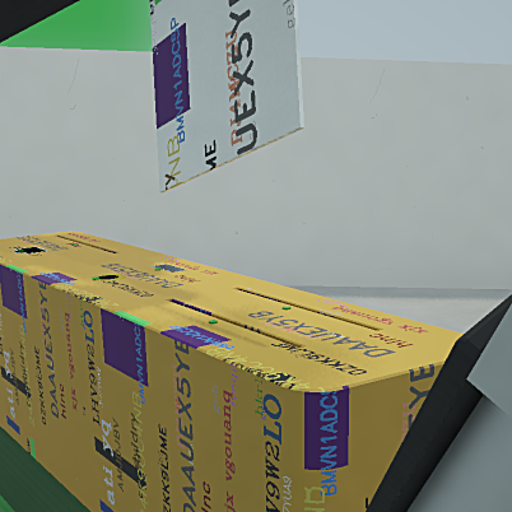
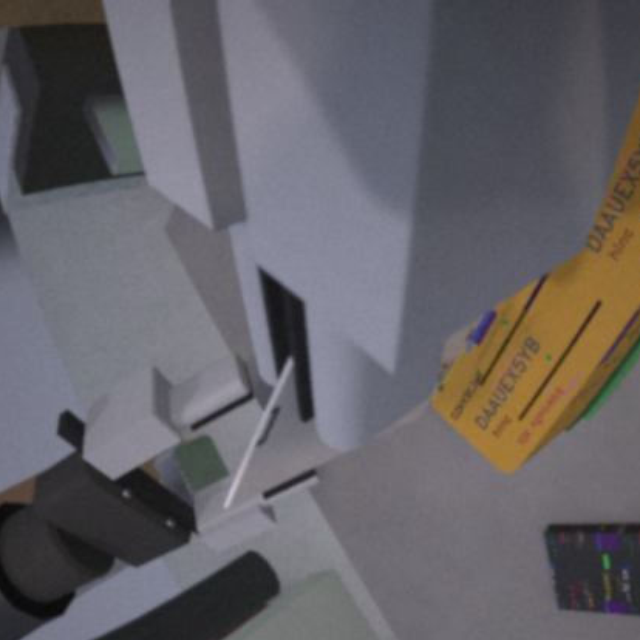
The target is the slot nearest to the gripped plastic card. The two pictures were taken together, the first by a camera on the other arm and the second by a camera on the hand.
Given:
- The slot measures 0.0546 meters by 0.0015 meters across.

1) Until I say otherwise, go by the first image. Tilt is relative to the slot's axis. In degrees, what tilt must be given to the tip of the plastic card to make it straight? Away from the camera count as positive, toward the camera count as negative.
+18.3°
